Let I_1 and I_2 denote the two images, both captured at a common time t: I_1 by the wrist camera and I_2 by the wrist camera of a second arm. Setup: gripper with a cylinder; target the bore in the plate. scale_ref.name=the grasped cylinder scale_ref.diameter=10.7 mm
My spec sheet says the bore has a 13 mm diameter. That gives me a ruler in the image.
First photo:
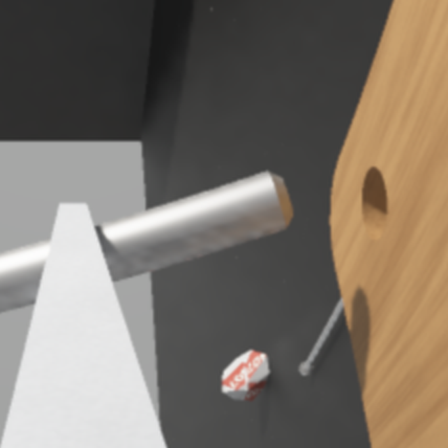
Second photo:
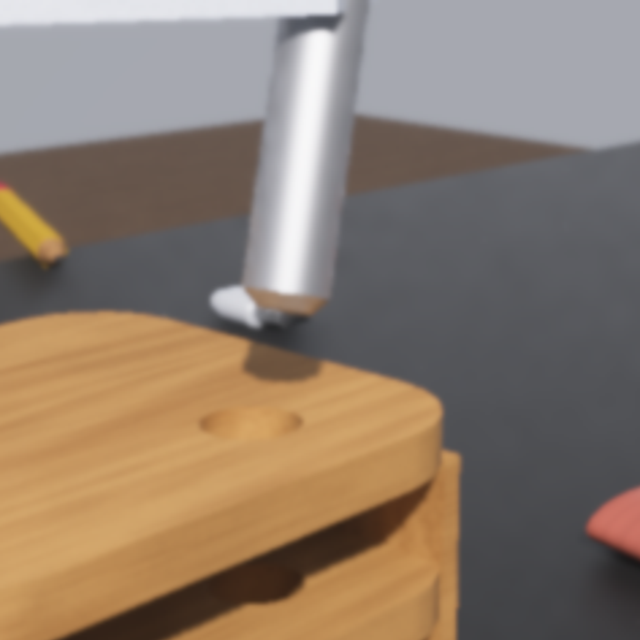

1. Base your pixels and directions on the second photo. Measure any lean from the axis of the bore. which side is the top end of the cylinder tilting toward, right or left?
right
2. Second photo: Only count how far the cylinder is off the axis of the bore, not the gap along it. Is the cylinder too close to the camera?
Yes.
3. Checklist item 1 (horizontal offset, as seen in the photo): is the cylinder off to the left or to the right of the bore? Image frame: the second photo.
Right
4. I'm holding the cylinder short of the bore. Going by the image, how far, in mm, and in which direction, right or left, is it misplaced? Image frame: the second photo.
4.3 mm, right
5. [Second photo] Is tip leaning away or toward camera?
toward
